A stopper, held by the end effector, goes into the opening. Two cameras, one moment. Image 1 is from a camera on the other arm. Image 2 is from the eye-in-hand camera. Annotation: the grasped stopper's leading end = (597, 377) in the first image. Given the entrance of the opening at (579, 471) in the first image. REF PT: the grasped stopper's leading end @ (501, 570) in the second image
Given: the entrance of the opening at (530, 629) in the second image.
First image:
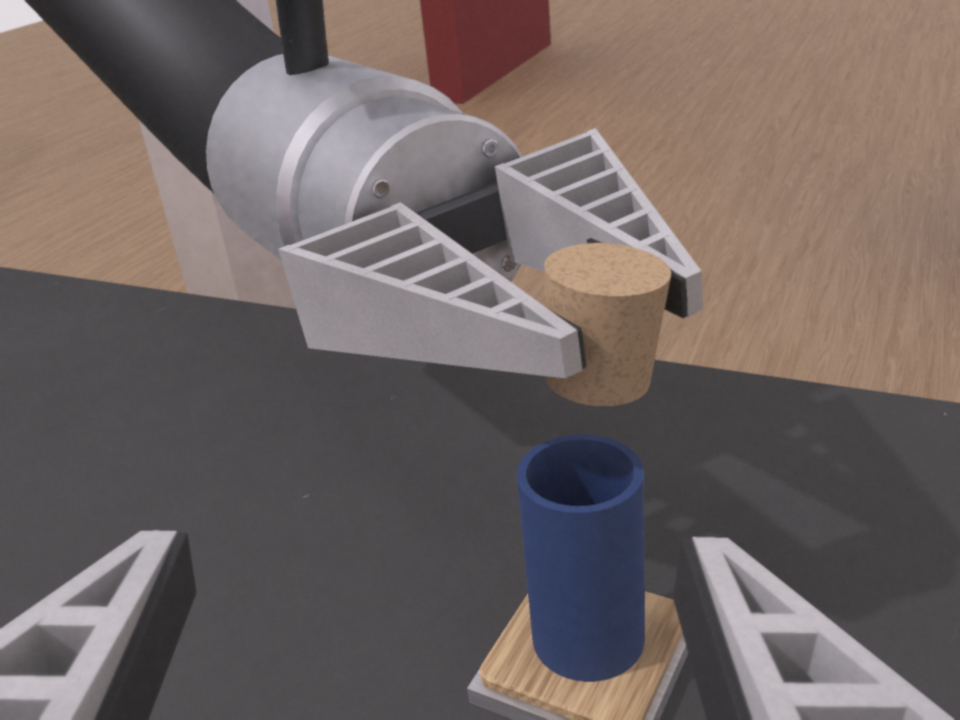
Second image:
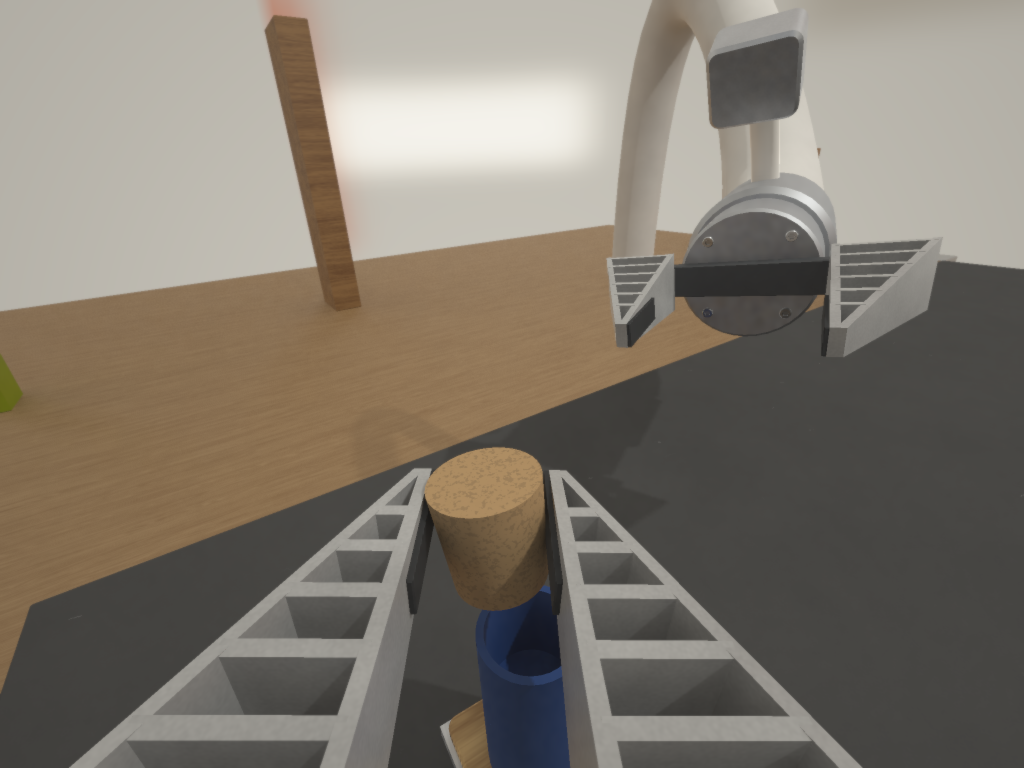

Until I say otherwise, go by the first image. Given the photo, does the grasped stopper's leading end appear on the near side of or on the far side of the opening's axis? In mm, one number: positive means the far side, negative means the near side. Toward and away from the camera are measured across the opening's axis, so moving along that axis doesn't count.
+4

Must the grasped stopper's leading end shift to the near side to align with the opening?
yes

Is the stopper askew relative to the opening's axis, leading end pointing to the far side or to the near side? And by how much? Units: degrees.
near side, 1 deg

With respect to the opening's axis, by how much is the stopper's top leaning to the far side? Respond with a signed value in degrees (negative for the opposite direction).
+1

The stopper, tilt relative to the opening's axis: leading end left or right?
left

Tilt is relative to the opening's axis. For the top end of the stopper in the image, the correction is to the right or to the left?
left
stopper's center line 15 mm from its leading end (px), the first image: (602, 319)
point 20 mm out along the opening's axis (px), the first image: (576, 401)
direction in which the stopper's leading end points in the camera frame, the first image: [-0.01, 0.86, 0.50]
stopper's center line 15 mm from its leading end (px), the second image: (492, 522)
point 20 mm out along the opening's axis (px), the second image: (528, 576)
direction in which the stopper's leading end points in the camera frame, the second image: [0.14, 0.91, 0.39]
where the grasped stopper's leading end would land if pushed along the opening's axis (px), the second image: (505, 632)
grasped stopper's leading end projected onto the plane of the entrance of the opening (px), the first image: (600, 459)

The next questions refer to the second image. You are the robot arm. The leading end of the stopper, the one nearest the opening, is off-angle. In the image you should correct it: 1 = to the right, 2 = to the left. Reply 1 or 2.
2

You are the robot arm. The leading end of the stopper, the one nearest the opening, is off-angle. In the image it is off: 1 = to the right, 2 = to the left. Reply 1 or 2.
1
